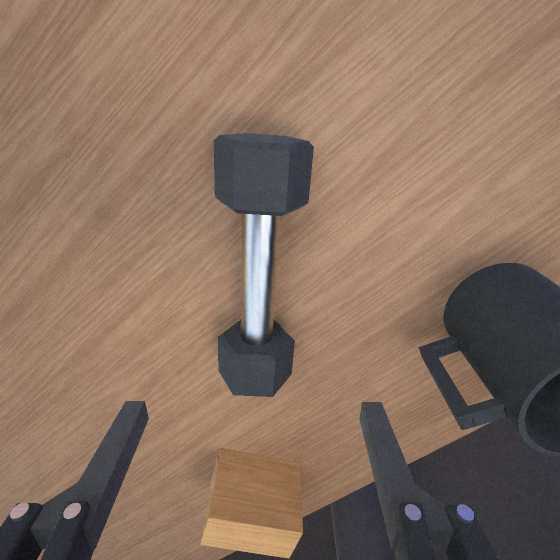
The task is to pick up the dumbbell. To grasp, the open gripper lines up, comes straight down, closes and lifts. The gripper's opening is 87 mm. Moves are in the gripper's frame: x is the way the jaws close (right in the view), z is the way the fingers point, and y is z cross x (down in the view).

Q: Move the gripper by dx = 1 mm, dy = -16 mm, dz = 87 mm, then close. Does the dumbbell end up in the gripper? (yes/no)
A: no

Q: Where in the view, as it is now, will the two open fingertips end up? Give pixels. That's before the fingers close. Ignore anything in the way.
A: (192, 278) and (336, 279)

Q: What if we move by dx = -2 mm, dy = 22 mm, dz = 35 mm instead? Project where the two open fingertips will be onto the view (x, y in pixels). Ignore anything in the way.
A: (171, 389) and (338, 390)

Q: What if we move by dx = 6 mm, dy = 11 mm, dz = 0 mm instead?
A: (164, 429) and (370, 430)

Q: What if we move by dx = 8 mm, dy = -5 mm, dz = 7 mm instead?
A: (170, 389) and (378, 390)

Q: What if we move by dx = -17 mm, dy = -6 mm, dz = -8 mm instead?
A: (91, 413) and (320, 414)
